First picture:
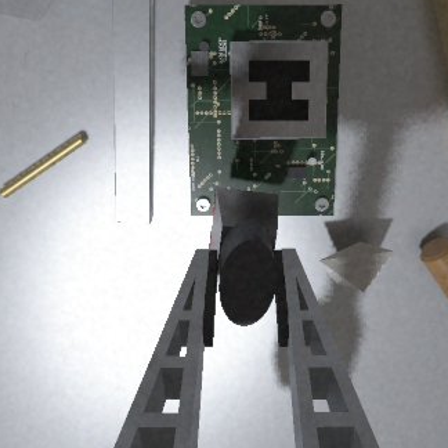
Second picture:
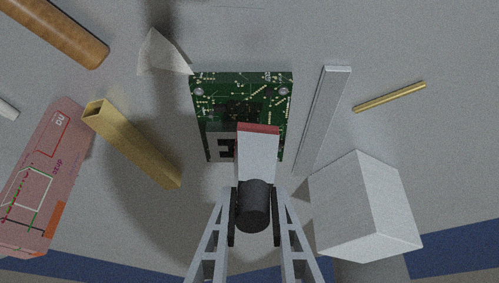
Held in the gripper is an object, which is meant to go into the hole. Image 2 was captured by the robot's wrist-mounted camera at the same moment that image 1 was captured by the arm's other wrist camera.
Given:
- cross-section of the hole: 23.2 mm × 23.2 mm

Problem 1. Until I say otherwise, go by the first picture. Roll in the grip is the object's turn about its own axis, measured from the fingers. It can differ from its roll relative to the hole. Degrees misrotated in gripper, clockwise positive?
+7°

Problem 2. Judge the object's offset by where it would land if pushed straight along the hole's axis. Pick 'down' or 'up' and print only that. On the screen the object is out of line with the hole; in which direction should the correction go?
up

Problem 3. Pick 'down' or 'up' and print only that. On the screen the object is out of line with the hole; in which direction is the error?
down

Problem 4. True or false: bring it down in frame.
False

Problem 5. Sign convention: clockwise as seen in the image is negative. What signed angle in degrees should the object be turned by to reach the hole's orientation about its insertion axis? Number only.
7

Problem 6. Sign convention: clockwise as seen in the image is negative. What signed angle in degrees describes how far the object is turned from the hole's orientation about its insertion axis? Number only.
-7

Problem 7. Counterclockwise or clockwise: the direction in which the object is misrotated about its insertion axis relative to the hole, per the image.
clockwise

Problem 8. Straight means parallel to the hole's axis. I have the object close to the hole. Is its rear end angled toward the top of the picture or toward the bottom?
Bottom

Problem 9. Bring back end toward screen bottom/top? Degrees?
Toward screen top, 2°

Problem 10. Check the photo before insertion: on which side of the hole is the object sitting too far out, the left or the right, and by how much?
The left, 14.1 mm

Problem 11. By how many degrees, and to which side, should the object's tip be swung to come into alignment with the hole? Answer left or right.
2 degrees, right

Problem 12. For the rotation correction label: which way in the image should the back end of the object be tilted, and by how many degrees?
Left, 2°

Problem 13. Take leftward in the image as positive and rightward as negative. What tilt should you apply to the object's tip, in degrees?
-2°
